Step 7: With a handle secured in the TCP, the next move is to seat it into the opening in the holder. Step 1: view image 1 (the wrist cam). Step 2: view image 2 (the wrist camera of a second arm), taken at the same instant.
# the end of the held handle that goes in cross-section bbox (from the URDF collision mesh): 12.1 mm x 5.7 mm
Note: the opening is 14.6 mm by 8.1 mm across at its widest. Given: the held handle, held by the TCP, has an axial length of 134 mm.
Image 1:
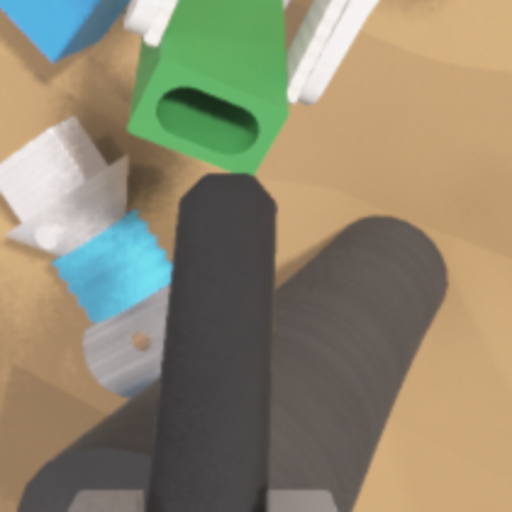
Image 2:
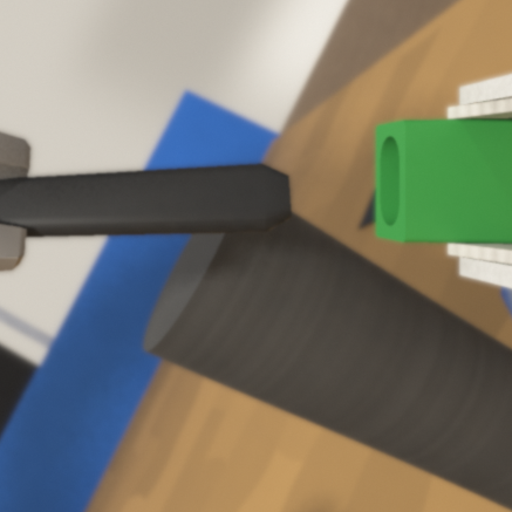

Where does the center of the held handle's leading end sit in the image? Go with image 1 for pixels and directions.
(229,182)

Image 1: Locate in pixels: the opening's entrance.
(208,121)

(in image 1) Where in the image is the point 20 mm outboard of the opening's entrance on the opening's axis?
(203,209)

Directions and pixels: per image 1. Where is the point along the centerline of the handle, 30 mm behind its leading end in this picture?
(215,388)

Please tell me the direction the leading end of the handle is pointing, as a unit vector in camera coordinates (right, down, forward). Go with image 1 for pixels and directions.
[0.03, -0.77, 0.64]

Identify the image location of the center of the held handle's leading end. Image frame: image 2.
(290,196)

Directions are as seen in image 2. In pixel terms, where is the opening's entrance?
(389,181)

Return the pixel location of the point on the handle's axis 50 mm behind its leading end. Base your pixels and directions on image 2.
(2,207)

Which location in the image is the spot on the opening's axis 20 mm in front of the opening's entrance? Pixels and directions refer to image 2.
(258,181)

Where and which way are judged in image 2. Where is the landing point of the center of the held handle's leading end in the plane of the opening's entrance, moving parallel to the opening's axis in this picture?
(394,196)

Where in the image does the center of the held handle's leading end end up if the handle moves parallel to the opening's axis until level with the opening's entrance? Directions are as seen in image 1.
(231,115)

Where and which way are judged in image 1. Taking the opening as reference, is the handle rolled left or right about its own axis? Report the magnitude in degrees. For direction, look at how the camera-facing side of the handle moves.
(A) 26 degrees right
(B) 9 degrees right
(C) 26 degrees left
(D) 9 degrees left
C

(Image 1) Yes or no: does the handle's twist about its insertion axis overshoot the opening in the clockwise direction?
No

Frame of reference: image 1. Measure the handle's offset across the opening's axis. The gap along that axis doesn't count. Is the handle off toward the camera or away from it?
toward

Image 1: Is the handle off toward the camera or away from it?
toward

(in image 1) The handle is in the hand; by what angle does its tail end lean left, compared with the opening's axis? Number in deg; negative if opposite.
2

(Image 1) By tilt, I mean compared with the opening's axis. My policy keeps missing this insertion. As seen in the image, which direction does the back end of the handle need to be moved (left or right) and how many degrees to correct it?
Right, 2 degrees

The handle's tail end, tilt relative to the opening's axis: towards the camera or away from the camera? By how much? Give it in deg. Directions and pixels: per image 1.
Away, 12 degrees

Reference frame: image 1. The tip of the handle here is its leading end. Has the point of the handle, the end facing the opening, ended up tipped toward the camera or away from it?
Toward the camera

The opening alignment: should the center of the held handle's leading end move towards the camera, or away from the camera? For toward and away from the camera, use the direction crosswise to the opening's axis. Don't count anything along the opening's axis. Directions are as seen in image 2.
Away

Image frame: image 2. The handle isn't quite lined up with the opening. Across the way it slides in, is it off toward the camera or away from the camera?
toward

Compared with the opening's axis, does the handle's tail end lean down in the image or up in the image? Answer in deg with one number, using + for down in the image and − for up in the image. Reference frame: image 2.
3

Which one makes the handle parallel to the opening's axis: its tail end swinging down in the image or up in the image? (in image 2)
Up
